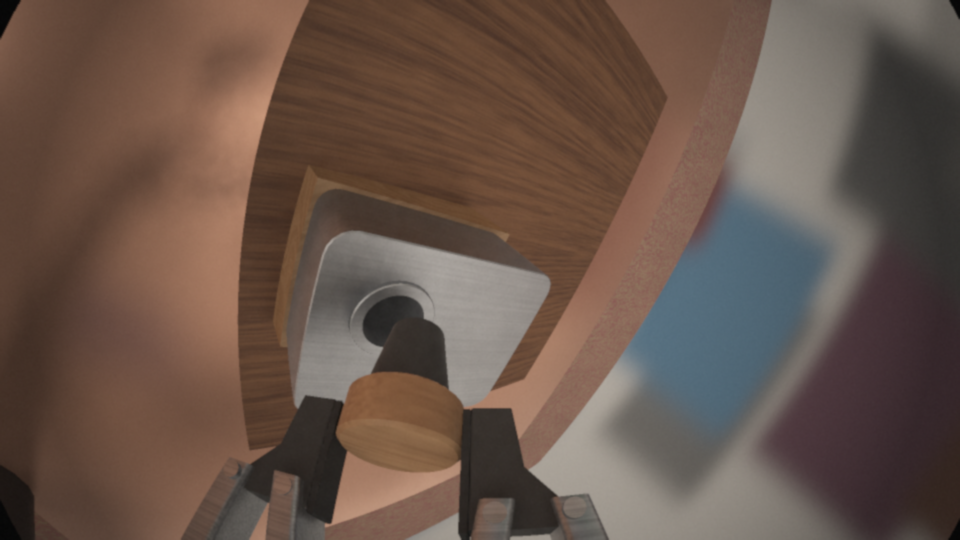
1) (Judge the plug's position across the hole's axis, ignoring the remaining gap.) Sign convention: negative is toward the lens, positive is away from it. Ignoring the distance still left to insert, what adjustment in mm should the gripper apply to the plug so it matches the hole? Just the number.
2.5
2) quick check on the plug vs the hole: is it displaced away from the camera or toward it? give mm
toward the camera, 2.5 mm
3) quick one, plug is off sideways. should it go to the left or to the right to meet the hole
to the left
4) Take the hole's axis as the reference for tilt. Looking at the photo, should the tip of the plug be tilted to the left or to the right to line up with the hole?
To the left.
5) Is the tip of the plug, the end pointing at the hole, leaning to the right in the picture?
Yes
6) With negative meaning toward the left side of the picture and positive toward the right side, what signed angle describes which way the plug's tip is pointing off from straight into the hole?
+29.3°
